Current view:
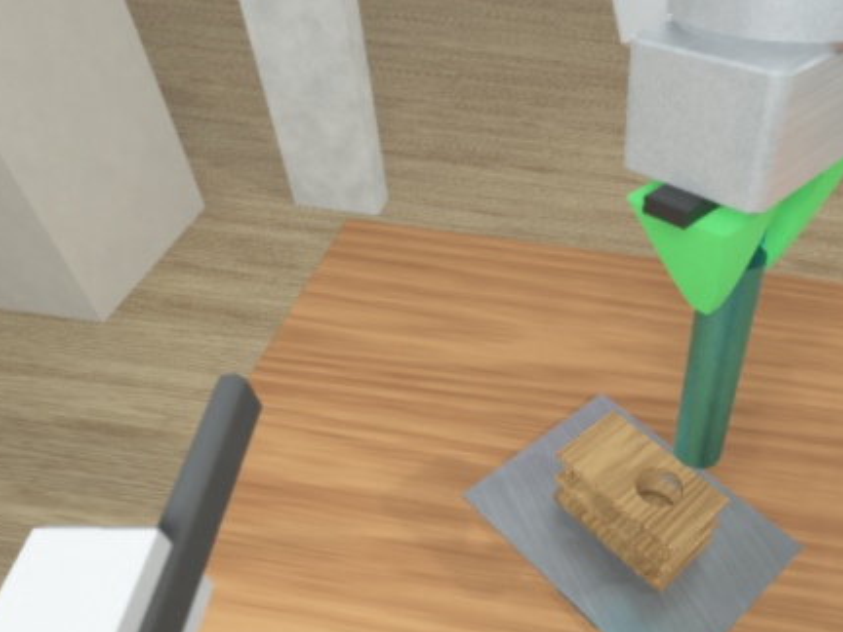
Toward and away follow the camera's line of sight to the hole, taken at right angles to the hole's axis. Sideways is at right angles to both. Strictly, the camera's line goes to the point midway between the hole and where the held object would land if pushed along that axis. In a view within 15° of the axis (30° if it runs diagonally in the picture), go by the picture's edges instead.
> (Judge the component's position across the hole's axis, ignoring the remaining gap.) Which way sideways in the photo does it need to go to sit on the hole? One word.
left
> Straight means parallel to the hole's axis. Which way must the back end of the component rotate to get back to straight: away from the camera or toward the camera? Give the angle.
Toward the camera, 3°
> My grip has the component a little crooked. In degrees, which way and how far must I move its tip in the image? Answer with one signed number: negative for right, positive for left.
5°
